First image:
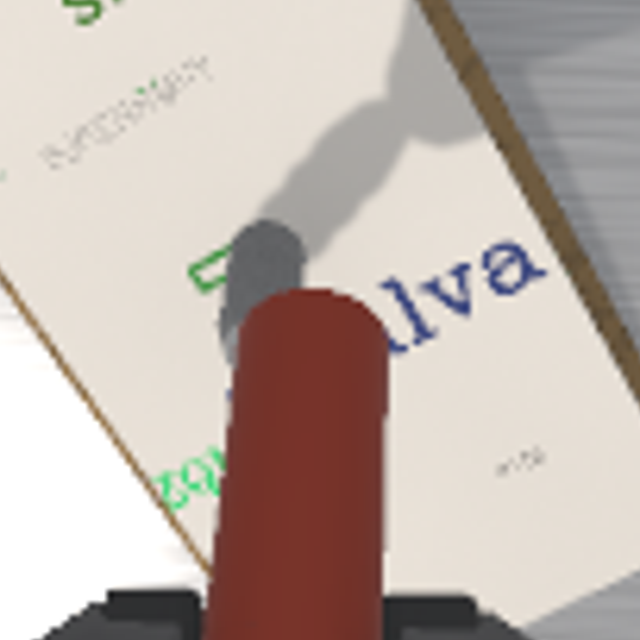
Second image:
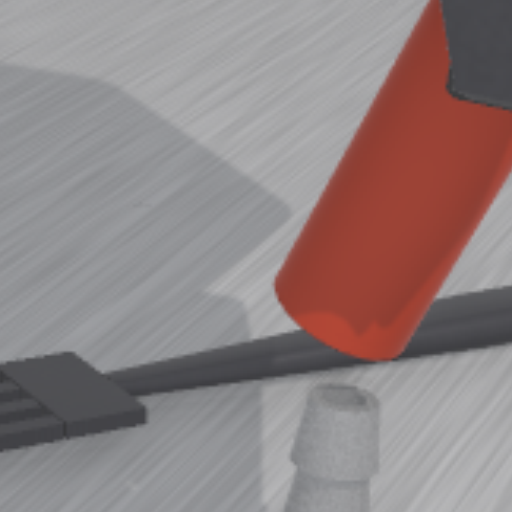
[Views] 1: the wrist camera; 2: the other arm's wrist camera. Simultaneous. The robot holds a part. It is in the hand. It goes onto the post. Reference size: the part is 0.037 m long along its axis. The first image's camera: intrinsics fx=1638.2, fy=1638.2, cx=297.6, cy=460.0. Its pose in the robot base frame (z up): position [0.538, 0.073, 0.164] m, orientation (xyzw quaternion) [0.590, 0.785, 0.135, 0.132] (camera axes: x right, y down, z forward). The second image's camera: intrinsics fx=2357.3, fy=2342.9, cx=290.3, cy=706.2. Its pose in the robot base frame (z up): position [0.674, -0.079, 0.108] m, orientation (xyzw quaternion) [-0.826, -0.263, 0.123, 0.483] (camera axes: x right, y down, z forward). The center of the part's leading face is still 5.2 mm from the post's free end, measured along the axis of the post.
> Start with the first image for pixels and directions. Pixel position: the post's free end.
(259, 349)
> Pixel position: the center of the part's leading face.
(313, 343)
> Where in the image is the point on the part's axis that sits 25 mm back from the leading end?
(296, 584)
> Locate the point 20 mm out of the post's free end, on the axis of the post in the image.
(251, 451)
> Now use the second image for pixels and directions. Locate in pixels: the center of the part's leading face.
(338, 315)
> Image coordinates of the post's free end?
(344, 398)
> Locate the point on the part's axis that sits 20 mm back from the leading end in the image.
(454, 114)
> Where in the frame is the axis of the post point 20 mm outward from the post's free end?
(379, 161)
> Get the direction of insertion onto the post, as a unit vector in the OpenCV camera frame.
[-0.13, 0.86, 0.49]
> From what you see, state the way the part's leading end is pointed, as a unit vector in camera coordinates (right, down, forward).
[-0.44, 0.69, 0.57]
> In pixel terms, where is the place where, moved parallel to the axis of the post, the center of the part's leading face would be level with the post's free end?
(329, 373)
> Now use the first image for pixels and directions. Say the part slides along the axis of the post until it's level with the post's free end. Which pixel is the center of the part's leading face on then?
(313, 320)
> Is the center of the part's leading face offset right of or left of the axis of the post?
right
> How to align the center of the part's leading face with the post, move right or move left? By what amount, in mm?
left, 4 mm
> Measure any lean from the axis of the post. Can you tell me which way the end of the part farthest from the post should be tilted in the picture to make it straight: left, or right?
Right
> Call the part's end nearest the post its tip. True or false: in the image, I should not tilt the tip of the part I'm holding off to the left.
False
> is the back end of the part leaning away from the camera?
yes
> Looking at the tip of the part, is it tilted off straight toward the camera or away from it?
Toward
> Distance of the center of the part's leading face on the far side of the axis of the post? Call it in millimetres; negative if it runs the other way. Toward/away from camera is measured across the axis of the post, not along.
-3
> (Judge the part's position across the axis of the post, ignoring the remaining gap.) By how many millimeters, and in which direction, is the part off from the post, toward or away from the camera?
3 mm toward the camera
